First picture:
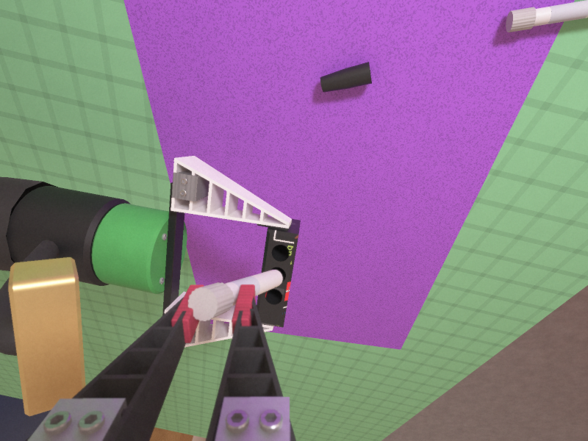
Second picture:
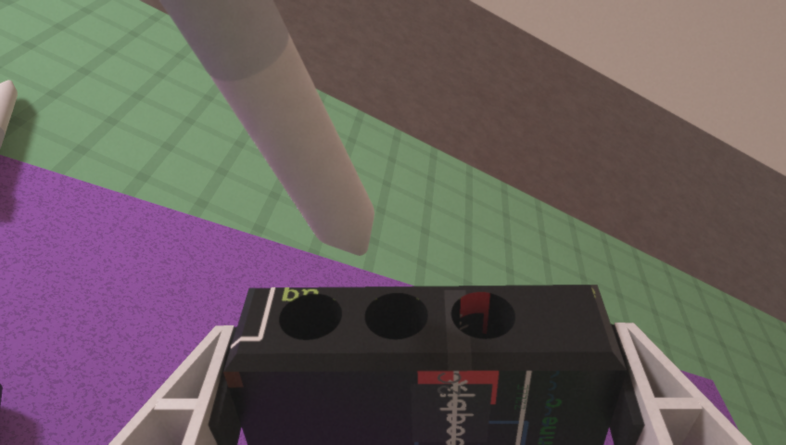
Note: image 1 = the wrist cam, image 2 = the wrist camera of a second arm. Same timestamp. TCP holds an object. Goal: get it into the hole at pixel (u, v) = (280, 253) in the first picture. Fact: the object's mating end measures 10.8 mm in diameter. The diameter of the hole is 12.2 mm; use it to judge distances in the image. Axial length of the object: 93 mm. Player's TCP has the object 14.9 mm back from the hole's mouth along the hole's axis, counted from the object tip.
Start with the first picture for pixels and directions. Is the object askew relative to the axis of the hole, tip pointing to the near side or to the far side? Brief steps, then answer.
Tip at (279, 276)
50 mm back along its center line: (247, 288)
If it were straight, that would be at (270, 314)
The difference has a component of 16.9 px to the near side
At about 1.76 px/mm, that's 16.9 / 1.76 = 9.6 mm
Its rear end leans asin(9.6 / 50) = 11° that way, so its tip points to the far side
So: Far side
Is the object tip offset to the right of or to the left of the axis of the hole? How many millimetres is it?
Right, 3.0 mm
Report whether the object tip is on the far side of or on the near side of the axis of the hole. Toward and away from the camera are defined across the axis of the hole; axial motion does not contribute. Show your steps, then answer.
The first picture: tip at (279, 276), hole at (280, 253)
The second picture: tip at (360, 249), hole at (310, 315)
Let g be the gap along the axis, d the offset away from the first picture's camera, and s the offset to the right in the first picture
s ≈ 3.0 mm
In the first picture it looks 14.7 mm out along the axis: 0.33 g + 0.94 d - 0.02 s = 14.7
In the second picture it looks 9.9 mm out along the axis: 0.7 g - 0.24 d + 0.68 s = 9.9
Solving: g = 14.8 mm, d = 10.5 mm
So: Far side
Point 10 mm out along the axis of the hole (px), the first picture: (279, 258)
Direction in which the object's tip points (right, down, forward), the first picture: [0.31, 0.01, 0.95]
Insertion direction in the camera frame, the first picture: [0.06, -0.26, 0.96]
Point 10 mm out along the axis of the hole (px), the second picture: (303, 277)
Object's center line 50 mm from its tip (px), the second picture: (230, 21)
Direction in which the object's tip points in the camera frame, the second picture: [0.26, 0.56, 0.79]
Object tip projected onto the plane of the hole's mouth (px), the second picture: (366, 307)
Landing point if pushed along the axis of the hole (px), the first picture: (281, 268)
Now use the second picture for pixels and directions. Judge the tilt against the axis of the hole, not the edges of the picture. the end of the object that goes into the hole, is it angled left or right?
right
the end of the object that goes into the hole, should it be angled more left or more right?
left
